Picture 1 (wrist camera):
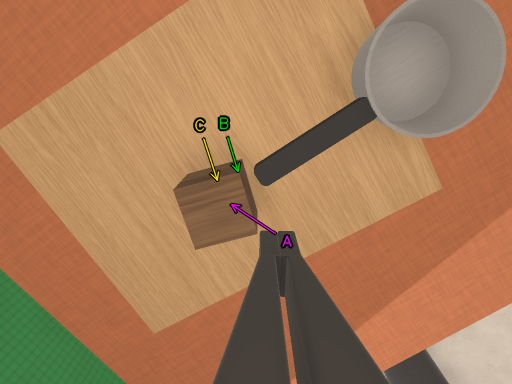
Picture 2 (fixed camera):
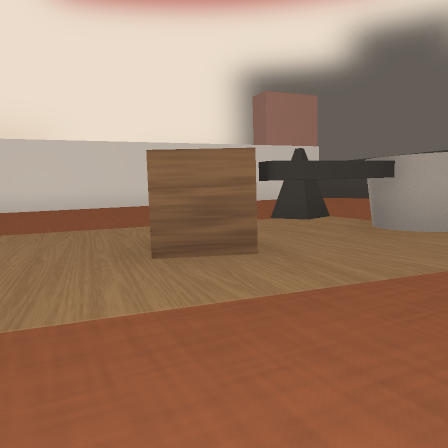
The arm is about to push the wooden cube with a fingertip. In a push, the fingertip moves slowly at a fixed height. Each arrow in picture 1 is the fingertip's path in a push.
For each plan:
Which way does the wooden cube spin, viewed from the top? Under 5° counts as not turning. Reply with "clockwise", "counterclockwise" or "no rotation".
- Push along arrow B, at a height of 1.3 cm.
clockwise
